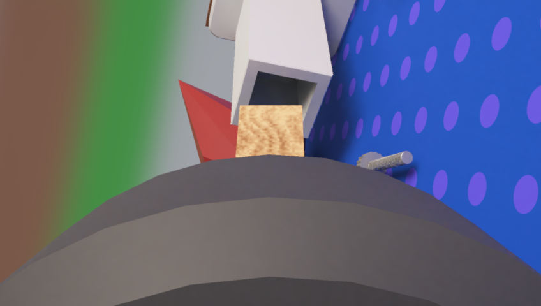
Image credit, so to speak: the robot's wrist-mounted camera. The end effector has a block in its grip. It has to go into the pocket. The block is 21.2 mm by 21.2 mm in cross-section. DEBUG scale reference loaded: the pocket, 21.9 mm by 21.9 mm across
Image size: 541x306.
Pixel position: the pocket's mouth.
[280, 101]
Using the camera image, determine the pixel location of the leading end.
[271, 126]
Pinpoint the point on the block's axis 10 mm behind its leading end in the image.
[270, 146]
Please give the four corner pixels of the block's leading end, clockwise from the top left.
[242, 105], [299, 105], [297, 146], [245, 146]
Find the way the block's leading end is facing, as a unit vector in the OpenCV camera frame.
[0.01, -0.70, 0.72]
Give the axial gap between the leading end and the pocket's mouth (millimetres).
11.4 mm
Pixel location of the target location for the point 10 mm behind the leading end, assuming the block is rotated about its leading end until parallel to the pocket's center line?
[271, 145]
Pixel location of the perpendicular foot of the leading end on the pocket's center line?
[281, 120]
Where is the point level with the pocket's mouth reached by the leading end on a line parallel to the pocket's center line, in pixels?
[270, 106]
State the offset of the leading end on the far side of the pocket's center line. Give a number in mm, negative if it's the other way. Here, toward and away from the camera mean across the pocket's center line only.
+2.6
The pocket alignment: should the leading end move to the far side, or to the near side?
Near side
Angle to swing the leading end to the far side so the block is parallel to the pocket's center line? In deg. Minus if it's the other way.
+2
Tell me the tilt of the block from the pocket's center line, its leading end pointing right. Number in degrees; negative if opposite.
+2
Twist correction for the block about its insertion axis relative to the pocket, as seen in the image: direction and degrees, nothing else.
clockwise 15°
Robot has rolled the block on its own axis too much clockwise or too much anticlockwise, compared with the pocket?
anticlockwise
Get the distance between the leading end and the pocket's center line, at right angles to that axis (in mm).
4.4 mm
